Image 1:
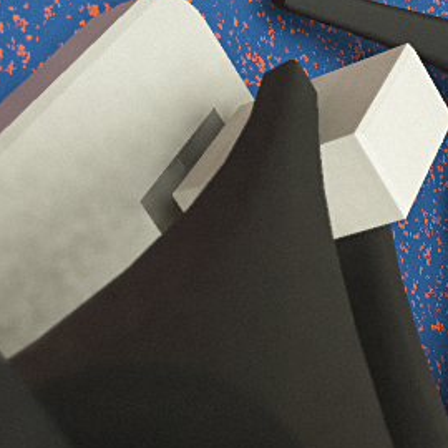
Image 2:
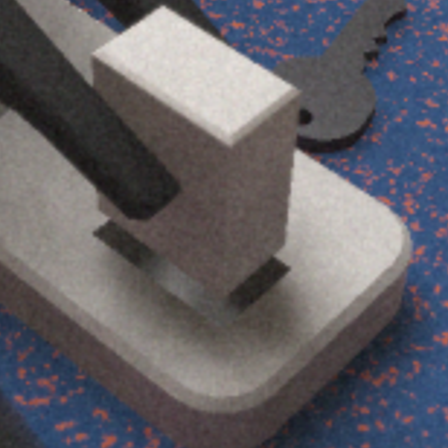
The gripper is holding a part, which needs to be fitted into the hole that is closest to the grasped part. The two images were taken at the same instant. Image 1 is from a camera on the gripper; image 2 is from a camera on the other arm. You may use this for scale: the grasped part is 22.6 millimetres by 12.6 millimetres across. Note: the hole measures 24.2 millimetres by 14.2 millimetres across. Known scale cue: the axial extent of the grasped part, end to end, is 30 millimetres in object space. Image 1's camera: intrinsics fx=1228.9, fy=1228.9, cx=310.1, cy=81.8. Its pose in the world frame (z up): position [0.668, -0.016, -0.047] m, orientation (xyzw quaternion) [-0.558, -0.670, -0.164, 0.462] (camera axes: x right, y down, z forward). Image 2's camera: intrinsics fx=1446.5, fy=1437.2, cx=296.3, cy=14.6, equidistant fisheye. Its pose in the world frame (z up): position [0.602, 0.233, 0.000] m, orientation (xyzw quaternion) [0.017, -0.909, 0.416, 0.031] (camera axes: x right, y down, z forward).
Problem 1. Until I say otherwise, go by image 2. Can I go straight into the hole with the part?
Yes. It's lined up and straight, so push it straight in.
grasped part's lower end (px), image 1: (227, 186)
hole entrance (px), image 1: (205, 192)
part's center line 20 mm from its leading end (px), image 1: (345, 147)
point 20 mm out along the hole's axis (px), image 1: (320, 154)
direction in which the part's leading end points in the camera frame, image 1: [-0.80, 0.30, 0.52]
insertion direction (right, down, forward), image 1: [-0.80, 0.30, 0.52]
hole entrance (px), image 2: (190, 251)
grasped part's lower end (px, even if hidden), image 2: (190, 231)
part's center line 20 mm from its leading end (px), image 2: (193, 127)
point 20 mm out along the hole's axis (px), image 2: (193, 151)
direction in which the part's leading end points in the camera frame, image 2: [-0.07, 0.76, 0.65]
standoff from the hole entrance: 4 mm
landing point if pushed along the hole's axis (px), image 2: (189, 250)
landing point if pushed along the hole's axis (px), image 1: (205, 193)
